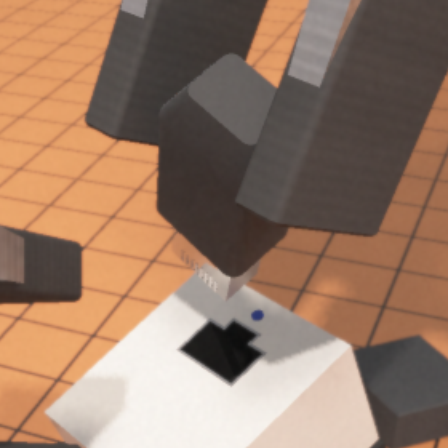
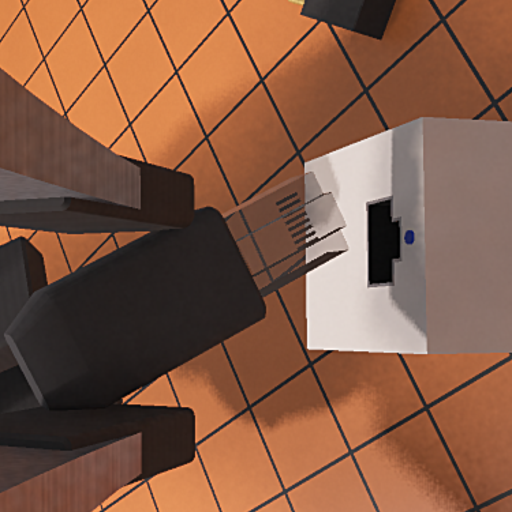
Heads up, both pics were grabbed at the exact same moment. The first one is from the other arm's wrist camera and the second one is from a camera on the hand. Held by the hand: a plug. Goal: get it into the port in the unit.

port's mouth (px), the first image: (220, 351)
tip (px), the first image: (213, 262)
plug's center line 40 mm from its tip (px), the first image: (236, 123)
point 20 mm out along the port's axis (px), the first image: (183, 267)
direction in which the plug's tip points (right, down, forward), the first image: [0.09, 0.33, 0.94]
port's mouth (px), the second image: (380, 242)
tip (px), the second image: (321, 212)
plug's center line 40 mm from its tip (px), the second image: (63, 351)
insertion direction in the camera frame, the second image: [0.96, 0.00, 0.27]
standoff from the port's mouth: 12.5 mm
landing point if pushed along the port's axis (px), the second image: (403, 214)
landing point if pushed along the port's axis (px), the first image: (235, 314)

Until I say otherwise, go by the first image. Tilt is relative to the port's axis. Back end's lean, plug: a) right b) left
a

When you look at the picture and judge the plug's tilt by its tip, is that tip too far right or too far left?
The tip is too far left.

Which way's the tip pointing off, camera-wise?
Away from the camera.

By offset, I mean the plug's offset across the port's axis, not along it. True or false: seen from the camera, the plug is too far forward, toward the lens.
False

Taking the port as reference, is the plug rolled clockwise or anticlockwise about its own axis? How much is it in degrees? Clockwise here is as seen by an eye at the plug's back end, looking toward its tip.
clockwise, 2°

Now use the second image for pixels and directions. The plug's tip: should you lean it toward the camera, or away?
toward
